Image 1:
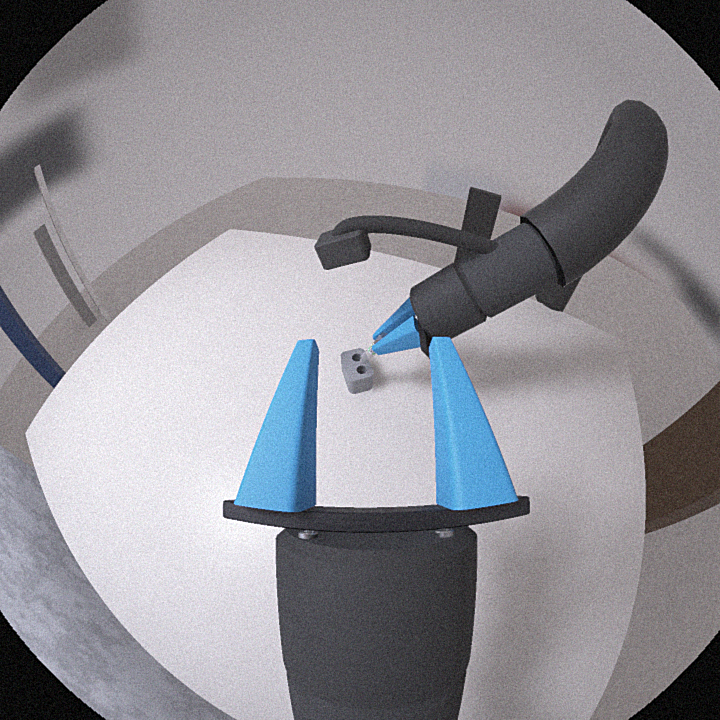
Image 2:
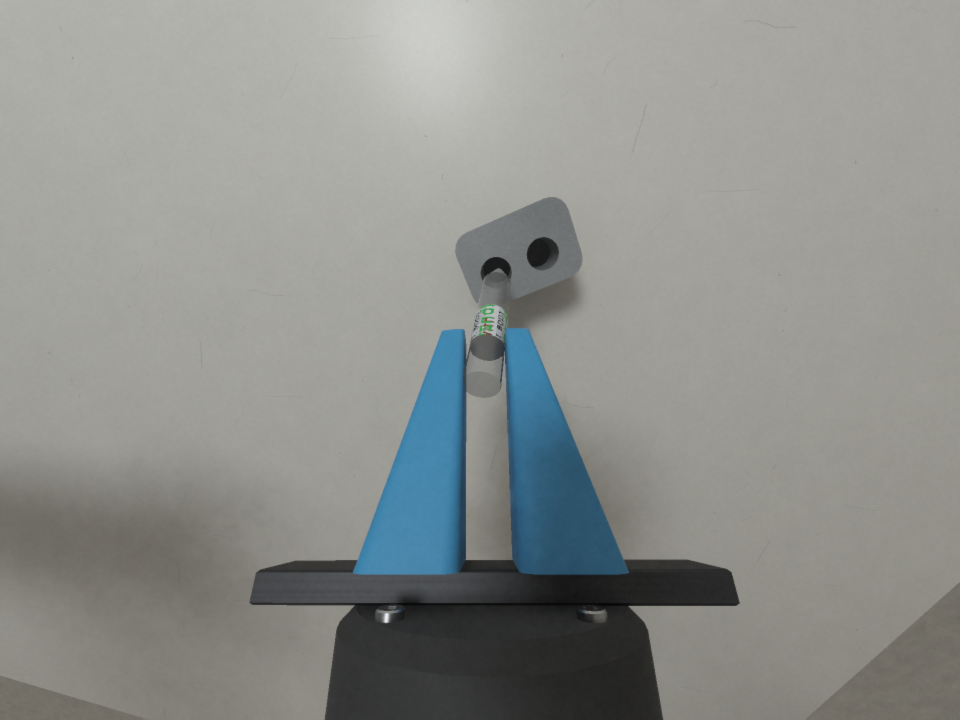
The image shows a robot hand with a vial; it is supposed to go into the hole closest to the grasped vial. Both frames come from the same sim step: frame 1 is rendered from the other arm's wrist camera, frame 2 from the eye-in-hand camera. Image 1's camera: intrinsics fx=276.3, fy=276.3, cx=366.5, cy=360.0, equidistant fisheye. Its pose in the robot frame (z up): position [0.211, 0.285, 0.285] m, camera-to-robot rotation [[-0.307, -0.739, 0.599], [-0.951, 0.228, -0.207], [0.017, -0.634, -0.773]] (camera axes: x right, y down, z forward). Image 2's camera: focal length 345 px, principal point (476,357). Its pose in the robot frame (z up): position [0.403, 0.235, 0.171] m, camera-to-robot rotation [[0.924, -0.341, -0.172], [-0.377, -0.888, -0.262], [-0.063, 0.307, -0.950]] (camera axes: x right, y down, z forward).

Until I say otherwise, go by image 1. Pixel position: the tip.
(360,363)

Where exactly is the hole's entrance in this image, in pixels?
(361,369)

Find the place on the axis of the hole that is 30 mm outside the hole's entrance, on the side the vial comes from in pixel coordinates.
(361,352)

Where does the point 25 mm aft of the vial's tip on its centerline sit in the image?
(370,352)

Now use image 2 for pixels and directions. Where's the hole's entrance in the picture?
(496,273)

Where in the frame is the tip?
(498,271)

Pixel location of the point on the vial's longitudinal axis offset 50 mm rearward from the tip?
(484,368)

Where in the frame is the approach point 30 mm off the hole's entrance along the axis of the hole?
(495,280)

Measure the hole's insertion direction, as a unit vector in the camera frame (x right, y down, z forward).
[0.06, -0.31, 0.95]

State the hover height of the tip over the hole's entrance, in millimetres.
10.3 mm

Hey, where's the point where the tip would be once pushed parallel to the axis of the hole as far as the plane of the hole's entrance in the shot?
(498,269)

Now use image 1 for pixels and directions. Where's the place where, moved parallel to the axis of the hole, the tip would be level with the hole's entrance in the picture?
(360,368)

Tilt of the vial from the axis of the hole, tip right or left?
left

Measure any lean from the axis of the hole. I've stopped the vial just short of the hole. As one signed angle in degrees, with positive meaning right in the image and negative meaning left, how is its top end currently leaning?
25.7°

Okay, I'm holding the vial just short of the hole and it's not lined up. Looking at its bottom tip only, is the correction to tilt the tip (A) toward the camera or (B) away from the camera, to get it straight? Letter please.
A

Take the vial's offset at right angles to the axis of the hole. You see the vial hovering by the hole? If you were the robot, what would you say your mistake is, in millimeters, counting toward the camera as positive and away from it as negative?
-1.2 mm
